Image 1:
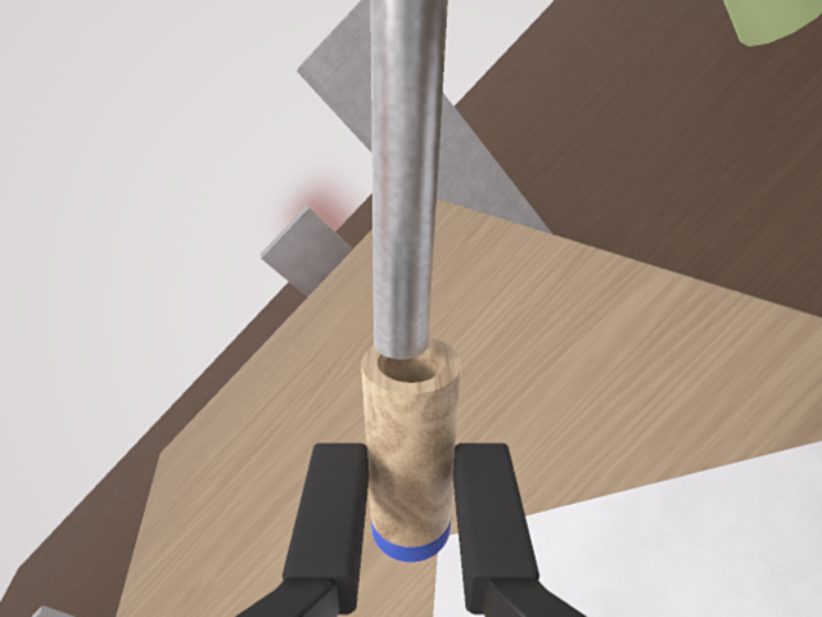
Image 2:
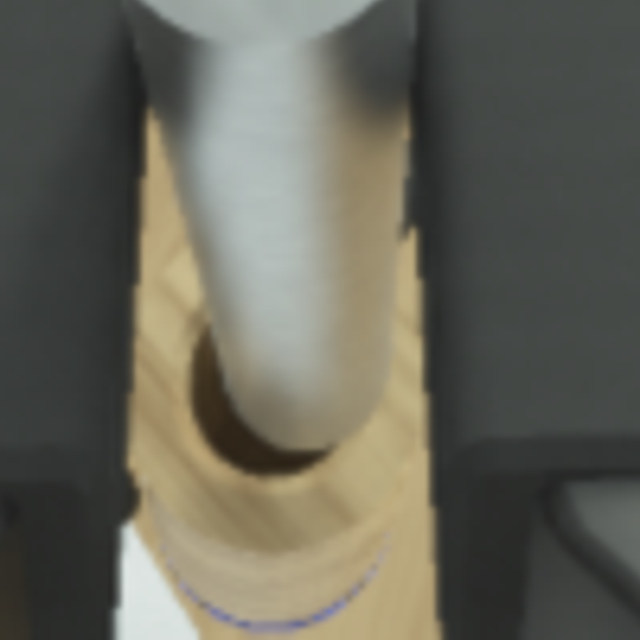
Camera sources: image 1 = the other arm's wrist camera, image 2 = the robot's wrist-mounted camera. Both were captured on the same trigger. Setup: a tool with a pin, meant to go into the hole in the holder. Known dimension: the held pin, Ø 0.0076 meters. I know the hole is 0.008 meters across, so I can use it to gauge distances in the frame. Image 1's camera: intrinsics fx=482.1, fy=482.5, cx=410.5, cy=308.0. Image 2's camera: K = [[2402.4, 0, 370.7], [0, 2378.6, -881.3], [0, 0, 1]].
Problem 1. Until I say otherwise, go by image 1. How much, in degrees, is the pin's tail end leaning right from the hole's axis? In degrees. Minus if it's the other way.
2
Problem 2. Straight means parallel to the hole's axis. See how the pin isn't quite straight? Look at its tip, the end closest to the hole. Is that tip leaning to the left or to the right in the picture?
Left
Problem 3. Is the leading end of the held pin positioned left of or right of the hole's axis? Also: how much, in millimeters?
Left, 1 mm
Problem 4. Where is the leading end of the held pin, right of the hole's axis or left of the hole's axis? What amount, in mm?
Left, 1 mm
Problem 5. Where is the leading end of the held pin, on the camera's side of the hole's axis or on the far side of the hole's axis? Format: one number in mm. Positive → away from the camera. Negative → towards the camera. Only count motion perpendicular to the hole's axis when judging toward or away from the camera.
1
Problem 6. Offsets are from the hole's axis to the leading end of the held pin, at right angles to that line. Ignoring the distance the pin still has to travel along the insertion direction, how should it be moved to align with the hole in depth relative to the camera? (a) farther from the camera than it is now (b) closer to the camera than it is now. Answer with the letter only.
b
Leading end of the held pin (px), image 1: [401, 343]
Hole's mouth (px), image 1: [411, 361]
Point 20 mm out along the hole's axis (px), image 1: [411, 226]
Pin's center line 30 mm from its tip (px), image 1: [406, 113]
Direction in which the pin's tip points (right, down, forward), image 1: [-0.03, 0.87, 0.50]
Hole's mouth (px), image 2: [273, 378]
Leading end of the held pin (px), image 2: [307, 356]
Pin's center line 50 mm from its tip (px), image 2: [278, 54]
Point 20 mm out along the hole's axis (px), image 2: [273, 285]
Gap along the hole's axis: 3 mm
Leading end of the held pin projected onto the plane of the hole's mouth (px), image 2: [306, 367]
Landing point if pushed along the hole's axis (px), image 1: [401, 358]
